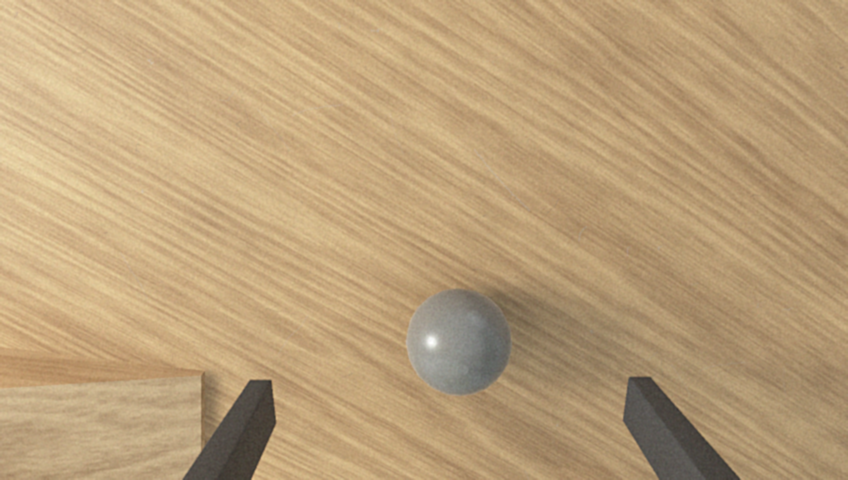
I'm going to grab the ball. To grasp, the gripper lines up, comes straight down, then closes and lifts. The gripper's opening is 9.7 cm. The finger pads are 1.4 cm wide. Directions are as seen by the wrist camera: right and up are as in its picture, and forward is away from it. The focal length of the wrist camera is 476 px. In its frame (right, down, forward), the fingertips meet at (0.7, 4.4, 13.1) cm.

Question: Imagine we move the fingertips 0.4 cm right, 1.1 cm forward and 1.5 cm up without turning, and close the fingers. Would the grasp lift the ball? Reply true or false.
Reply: true
